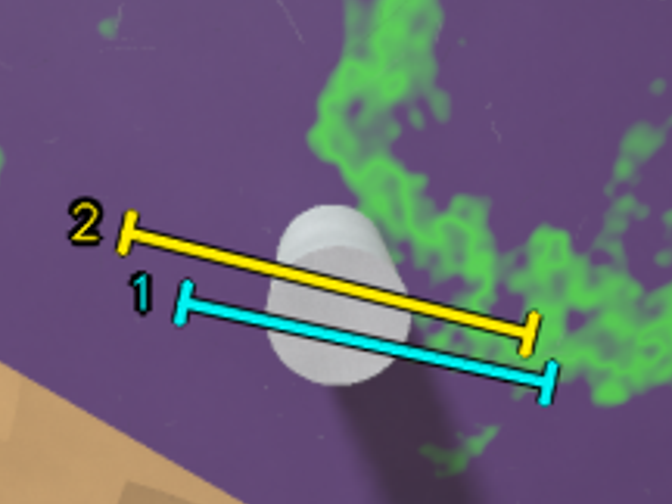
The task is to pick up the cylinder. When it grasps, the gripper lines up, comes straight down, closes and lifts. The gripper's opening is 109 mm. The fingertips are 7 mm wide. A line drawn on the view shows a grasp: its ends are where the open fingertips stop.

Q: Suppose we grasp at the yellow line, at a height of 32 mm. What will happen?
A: It's held firmly, and lifts cleanly.
